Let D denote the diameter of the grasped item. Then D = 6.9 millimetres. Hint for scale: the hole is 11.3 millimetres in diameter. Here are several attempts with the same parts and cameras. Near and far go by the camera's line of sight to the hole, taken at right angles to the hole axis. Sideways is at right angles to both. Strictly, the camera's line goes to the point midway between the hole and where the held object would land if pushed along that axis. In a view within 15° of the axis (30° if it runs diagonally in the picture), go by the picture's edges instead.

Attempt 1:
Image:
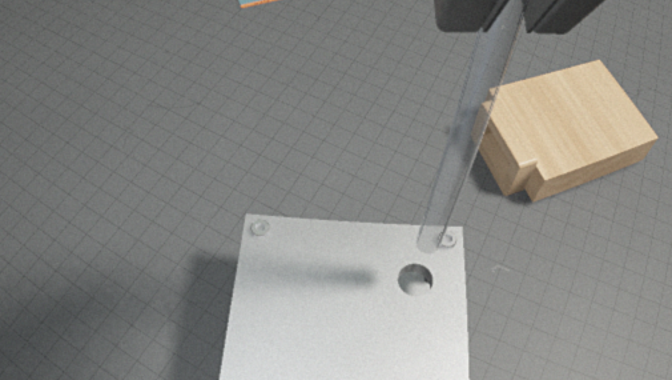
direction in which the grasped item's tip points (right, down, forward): [0.00, 0.69, 0.73]
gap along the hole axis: 25.3 mm

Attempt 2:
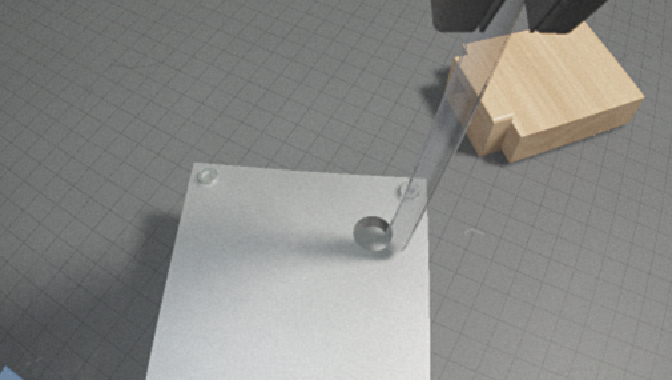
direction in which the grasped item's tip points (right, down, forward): [-0.10, 0.68, 0.73]
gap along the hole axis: 5.3 mm

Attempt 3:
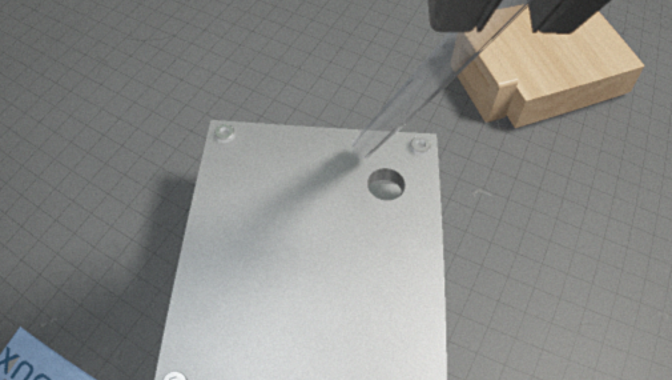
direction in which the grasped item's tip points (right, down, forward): [-0.18, 0.38, 0.90]
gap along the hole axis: 6.6 mm

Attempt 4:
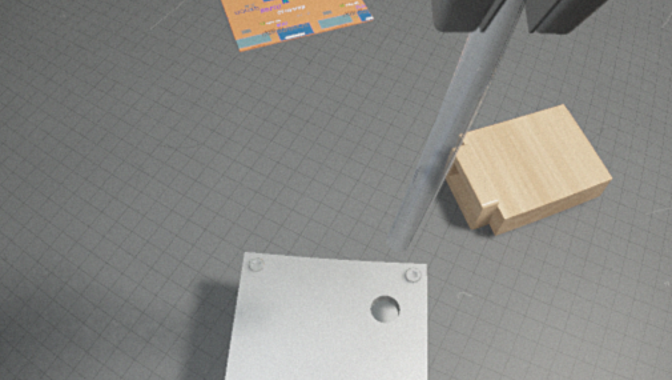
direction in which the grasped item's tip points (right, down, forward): [-0.09, 0.68, 0.73]
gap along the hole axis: 66.6 mm

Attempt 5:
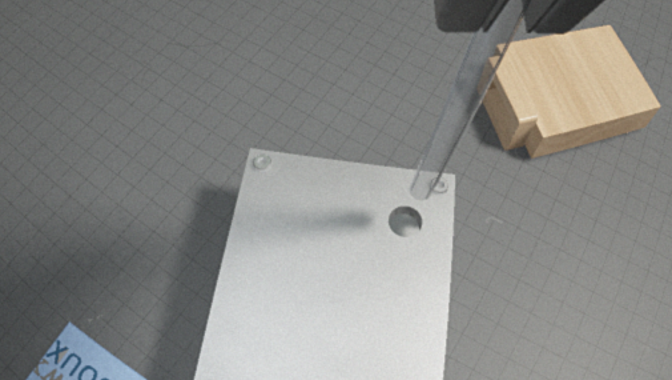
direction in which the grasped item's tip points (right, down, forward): [0.00, 0.53, 0.85]
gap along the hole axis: 24.9 mm

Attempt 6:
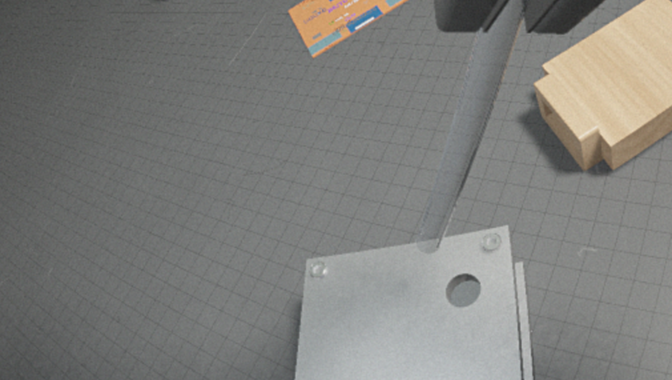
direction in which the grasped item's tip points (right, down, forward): [0.00, 0.69, 0.73]
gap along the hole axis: 27.3 mm
